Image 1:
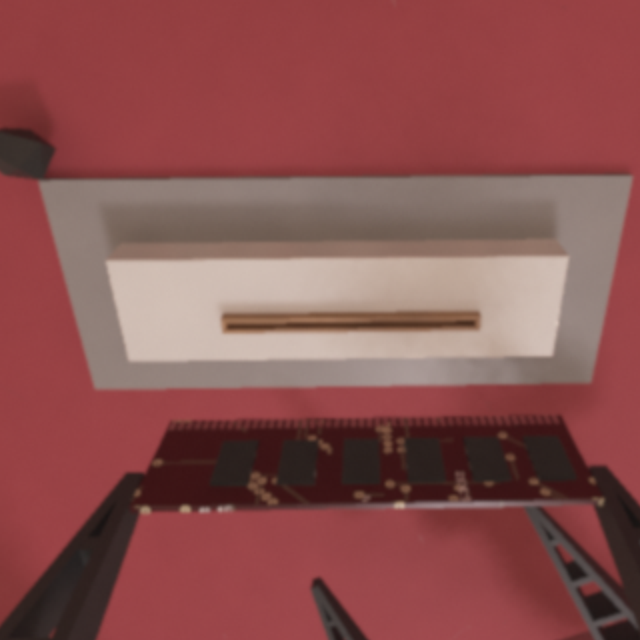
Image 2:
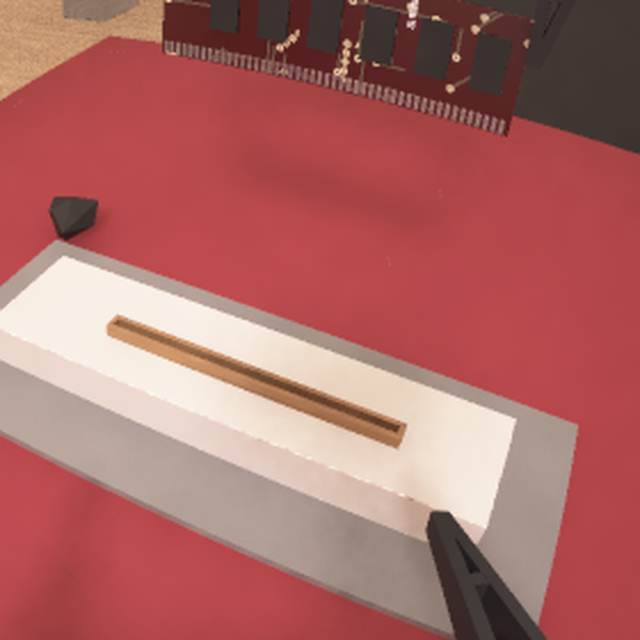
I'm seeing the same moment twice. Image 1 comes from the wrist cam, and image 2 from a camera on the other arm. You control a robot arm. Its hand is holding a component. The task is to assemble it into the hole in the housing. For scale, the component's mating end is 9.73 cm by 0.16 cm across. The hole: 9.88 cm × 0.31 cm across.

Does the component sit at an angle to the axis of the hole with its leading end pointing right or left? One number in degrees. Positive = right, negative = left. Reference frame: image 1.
0
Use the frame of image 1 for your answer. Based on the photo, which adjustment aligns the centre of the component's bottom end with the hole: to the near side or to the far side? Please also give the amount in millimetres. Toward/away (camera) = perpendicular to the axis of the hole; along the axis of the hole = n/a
Far side, 23.3 mm
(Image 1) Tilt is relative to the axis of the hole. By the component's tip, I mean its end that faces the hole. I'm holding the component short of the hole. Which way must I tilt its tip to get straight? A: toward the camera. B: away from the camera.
A
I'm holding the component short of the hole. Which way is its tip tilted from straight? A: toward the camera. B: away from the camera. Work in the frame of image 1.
B
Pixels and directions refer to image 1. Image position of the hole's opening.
(351, 325)
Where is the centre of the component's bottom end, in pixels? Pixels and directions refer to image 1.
(366, 419)
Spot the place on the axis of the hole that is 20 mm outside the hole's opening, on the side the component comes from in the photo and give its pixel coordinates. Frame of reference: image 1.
(350, 352)
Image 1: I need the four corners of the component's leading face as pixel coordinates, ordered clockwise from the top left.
(181, 419), (550, 414), (550, 419), (181, 425)
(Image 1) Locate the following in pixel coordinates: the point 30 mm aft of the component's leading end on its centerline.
(368, 506)
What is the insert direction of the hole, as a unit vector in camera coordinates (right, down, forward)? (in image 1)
[-0.02, -0.47, 0.88]
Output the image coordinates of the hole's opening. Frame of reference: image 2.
(249, 372)
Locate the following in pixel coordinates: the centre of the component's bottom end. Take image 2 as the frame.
(324, 86)
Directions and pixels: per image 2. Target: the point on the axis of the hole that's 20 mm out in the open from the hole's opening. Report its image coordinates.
(253, 324)
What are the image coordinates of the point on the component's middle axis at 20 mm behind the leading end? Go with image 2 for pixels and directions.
(333, 13)
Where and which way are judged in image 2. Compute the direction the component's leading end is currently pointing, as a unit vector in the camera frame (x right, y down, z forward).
[-0.05, 0.78, 0.63]
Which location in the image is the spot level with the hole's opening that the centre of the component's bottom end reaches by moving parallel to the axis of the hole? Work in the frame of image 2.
(294, 334)
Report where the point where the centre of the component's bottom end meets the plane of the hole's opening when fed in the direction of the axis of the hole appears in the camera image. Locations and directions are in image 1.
(365, 271)
